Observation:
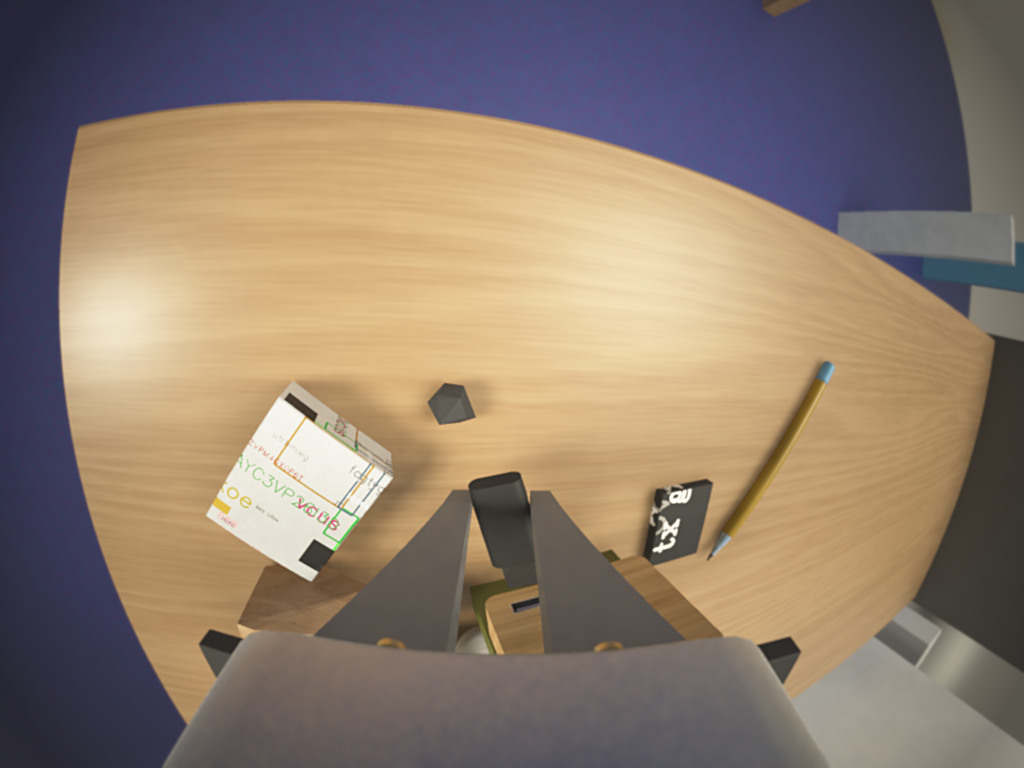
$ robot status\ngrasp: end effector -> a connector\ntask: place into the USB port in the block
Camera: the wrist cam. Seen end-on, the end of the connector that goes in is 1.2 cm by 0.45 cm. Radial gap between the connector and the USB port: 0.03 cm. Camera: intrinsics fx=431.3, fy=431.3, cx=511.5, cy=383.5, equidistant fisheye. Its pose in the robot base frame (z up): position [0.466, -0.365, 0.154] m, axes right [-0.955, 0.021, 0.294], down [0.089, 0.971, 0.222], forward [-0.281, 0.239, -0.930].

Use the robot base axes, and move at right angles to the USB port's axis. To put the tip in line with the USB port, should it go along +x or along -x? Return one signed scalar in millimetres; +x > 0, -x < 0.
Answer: 0

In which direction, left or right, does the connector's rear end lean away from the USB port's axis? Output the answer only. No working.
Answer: Left

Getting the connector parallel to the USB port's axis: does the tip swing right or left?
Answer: Left

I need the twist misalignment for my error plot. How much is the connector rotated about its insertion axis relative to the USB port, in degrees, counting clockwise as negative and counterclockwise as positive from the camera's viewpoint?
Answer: -16°

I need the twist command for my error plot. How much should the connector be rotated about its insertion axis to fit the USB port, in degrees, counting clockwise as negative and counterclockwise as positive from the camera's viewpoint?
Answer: 16°

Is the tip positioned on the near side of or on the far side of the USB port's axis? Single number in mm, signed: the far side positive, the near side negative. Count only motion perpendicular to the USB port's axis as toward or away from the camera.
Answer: 4

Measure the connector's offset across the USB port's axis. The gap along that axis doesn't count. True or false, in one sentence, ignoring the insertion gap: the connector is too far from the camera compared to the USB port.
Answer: True, it is too far from the camera.

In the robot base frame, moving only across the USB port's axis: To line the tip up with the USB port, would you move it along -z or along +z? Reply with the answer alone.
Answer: +z

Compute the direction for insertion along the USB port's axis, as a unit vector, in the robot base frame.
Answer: [-0.05, 1.00, 0.00]

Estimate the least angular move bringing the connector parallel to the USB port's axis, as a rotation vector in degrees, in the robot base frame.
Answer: [1, 0, -9]

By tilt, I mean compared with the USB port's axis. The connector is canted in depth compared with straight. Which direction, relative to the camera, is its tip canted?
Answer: Away from the camera

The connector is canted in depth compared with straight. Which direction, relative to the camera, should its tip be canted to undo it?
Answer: Toward the camera

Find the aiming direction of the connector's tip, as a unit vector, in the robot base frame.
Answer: [-0.21, 0.98, -0.01]

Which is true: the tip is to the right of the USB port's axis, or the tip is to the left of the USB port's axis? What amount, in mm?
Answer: Left, 1 mm

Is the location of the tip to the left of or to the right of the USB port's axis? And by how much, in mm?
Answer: Left, 1 mm

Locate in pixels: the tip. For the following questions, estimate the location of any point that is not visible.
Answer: (523, 582)

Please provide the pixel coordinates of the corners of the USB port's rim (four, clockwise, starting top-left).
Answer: (510, 604), (541, 595), (546, 603), (514, 612)

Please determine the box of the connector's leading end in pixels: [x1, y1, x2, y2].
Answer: [507, 575, 539, 588]

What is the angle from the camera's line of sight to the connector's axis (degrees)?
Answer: 46°

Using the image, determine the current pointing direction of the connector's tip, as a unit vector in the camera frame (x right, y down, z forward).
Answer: [0.22, 0.93, 0.30]

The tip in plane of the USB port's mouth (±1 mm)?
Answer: No

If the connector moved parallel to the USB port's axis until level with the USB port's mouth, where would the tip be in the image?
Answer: (524, 597)

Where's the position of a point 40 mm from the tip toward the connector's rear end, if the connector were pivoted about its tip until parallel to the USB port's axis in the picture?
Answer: (517, 491)
